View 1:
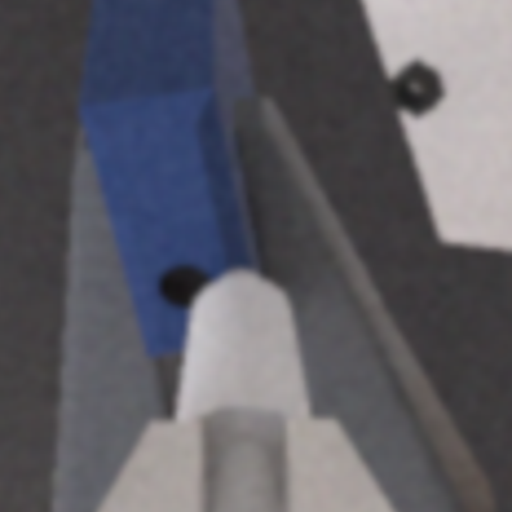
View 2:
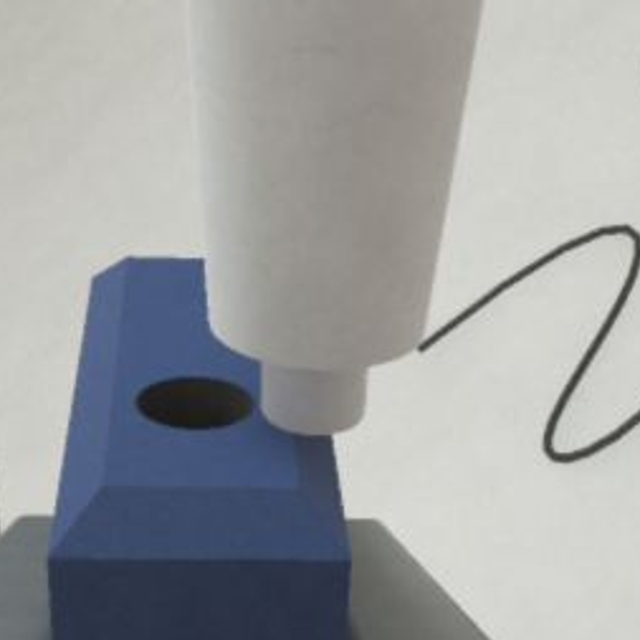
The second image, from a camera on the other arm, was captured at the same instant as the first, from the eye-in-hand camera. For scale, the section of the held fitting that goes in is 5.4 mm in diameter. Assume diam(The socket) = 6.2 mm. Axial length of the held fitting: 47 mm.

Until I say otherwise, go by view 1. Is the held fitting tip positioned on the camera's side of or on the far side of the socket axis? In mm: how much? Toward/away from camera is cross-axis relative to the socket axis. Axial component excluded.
0.0 mm

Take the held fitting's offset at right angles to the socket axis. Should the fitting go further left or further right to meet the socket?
left

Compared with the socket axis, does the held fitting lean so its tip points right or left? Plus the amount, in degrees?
0 degrees
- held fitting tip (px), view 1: (241, 288)
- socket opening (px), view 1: (185, 287)
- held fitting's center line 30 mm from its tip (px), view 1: (244, 476)
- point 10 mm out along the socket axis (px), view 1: (184, 343)
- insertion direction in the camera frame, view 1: [-0.06, -0.66, 0.75]
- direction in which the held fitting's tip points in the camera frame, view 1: [-0.06, -0.66, 0.75]
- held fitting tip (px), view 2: (313, 411)
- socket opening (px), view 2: (195, 402)
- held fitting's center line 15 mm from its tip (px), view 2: (327, 120)
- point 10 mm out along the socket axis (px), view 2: (195, 215)
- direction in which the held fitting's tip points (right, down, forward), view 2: [-0.07, 0.83, 0.56]
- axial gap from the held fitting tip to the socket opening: 0.2 mm
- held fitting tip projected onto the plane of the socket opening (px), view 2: (313, 414)
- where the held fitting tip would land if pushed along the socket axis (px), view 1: (241, 287)
